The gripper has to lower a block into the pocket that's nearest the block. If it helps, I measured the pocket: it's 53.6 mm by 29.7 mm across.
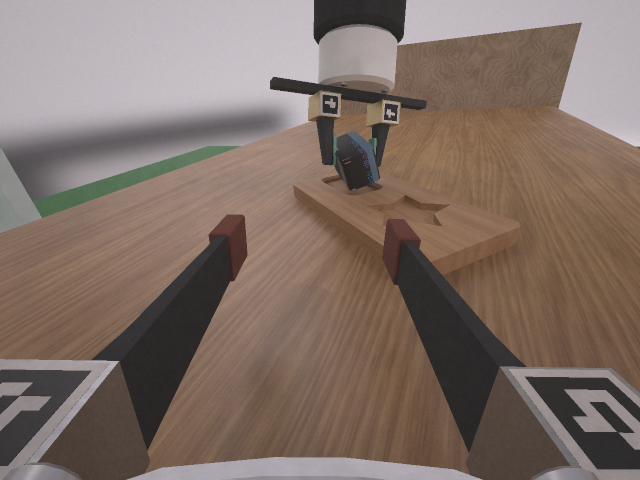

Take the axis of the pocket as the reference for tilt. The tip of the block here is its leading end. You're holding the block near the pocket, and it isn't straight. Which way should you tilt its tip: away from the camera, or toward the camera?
toward
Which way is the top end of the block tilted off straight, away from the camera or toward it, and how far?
Toward the camera, 10.7 degrees
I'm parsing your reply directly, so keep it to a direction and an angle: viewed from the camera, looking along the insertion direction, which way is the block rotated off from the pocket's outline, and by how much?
clockwise 15.4°
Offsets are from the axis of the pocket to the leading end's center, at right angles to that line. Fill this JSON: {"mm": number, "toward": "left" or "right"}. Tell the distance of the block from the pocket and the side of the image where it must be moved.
{"mm": 5.6, "toward": "left"}
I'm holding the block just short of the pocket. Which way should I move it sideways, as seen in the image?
Left.
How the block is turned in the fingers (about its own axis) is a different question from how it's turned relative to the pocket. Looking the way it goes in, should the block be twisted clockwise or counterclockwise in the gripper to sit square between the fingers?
It should be twisted counterclockwise in the gripper.
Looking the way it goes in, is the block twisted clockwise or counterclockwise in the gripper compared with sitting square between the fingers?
It's twisted clockwise in the gripper.
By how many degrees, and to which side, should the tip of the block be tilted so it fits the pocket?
12.8° to the left
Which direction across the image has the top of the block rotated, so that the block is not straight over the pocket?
Left
